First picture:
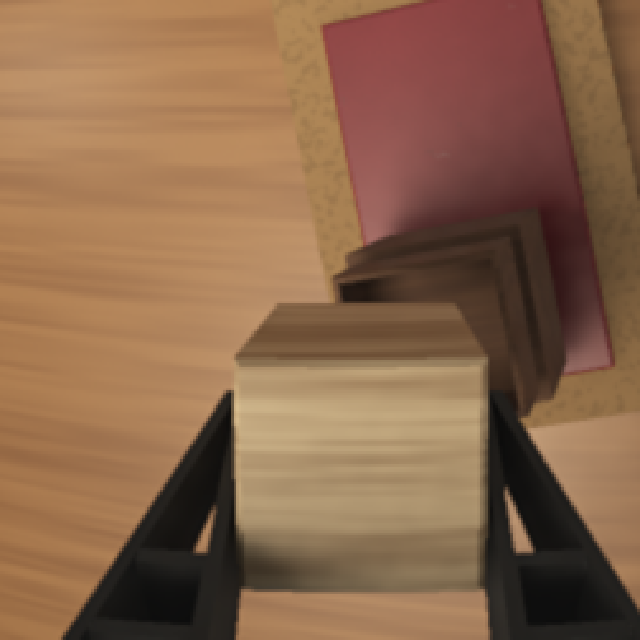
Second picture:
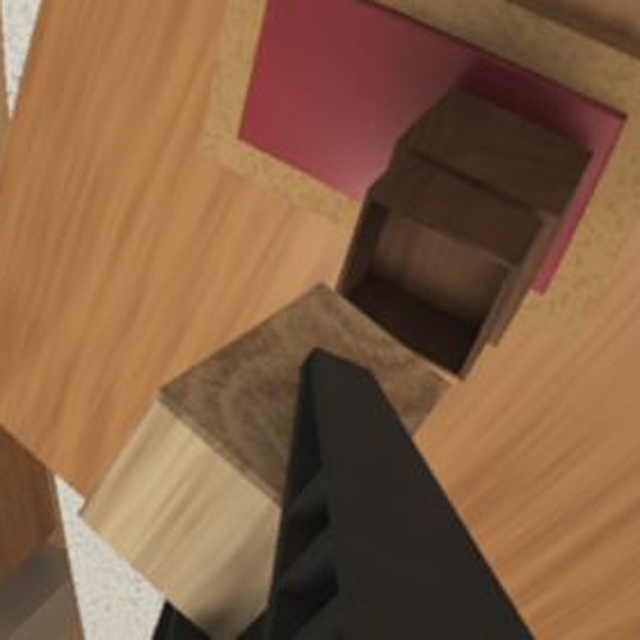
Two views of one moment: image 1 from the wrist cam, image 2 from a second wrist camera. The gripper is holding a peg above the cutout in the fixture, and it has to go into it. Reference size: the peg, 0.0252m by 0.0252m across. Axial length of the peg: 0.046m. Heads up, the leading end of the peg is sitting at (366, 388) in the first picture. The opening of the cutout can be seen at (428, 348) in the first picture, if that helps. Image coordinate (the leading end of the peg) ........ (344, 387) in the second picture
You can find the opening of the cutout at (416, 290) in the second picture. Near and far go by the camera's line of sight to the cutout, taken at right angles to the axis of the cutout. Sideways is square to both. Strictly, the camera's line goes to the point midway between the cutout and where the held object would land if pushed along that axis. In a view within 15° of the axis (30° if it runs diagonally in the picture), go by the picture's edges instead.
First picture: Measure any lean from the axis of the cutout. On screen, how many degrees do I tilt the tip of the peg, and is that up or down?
4°, up

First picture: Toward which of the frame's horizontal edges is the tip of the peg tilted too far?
Toward the bottom edge

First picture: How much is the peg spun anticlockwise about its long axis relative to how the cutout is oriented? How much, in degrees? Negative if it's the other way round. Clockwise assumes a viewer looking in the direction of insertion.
-11

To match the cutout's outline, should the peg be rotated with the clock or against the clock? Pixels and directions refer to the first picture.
against

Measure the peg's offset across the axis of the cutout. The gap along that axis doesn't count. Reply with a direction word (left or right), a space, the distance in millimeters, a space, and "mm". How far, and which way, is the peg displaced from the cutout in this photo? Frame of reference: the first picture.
left 3 mm

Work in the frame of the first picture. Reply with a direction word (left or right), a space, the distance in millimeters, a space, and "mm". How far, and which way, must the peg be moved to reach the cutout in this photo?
right 3 mm

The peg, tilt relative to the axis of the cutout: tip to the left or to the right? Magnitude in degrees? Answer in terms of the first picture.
Left, 15°

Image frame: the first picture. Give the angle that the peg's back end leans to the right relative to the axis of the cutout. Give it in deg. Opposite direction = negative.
15
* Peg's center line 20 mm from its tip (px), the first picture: (364, 421)
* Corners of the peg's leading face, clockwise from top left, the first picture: (283, 307), (448, 307), (448, 465), (285, 466)
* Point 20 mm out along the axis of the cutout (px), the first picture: (397, 378)
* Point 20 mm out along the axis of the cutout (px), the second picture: (367, 355)
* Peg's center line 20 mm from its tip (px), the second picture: (289, 440)
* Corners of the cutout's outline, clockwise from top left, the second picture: (370, 198), (510, 269), (458, 376), (334, 308)
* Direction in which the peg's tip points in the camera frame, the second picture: [0.44, -0.09, 0.89]
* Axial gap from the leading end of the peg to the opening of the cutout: 25 mm
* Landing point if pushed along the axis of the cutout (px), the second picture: (409, 303)
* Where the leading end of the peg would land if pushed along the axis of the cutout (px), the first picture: (409, 348)

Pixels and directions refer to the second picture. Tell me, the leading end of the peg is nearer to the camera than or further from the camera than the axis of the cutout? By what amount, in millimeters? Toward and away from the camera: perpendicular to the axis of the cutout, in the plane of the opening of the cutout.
Further, 3 mm
